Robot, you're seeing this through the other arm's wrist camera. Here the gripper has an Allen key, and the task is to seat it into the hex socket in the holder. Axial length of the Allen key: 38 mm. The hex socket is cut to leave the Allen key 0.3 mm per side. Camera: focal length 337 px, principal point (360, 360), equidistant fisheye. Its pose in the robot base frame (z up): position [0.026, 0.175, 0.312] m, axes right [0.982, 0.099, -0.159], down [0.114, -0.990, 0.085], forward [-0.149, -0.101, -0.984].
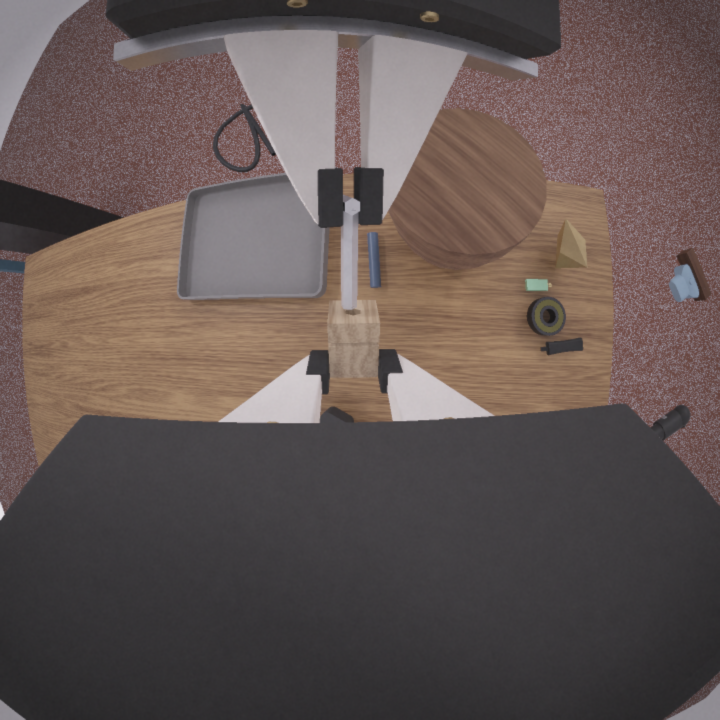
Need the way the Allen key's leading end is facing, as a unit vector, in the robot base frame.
[-0.01, -0.88, -0.48]
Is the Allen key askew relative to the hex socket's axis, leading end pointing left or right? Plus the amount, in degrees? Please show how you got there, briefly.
Leading end at (349, 307)
30 mm back along its center line: (349, 220)
If it were straight, that would be at (348, 220)
The difference has a component of 0.7 px right
At about 3.24 px/mm, that's 0.7 / 3.24 = 0.2 mm
Its rear end leans asin(0.2 / 30) = 0° that way
So: 0°
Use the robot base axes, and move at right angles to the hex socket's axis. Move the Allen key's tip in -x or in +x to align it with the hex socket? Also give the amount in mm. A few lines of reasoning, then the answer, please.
Move right ≈ 1.4 mm, along [0.98, 0.10, -0.18]
Move away from the camera ≈ 3.0 mm, along [-0.21, 0.47, -0.85]
x: 1.4 × 0.98 + 3.0 × -0.21 = 0.7 mm
So: 0.7 mm +x
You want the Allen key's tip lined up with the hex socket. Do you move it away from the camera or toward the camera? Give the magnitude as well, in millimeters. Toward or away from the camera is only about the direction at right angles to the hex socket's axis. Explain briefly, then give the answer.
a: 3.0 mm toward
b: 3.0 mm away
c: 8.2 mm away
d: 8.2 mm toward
Leading end at (349, 307), hex socket at (353, 310)
Gap along the axis ≈ 2.9 mm
Pushed straight in, it lands at (349, 314)
Its miss has a component of 3.8 px toward the camera
Scale that way ≈ 1.26 px/mm
Offset = 3.8 / 1.26 = 3.0 mm
So: b
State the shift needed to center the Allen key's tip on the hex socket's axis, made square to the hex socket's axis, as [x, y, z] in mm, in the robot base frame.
[0.7, 1.6, -2.8]
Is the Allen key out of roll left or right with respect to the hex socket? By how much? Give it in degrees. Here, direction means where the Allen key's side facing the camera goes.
Can't tell exactly from this view: probably between 9° right and 38° right. A closer look or another angle would help.
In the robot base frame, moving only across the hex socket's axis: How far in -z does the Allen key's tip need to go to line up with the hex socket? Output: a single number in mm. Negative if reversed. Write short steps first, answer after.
Move right ≈ 1.4 mm, along [0.98, 0.10, -0.18]
Move away from the camera ≈ 3.0 mm, along [-0.21, 0.47, -0.85]
z: 1.4 × -0.18 + 3.0 × -0.85 = -2.8 mm
So: 2.8
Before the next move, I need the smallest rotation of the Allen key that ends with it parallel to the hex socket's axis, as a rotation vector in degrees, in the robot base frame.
[0, 0, 0]
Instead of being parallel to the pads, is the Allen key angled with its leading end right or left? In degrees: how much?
1° left
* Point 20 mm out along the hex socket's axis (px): (353, 257)
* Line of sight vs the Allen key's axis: 65°
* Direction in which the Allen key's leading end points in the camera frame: [-0.02, 0.83, 0.56]
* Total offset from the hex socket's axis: 3.3 mm
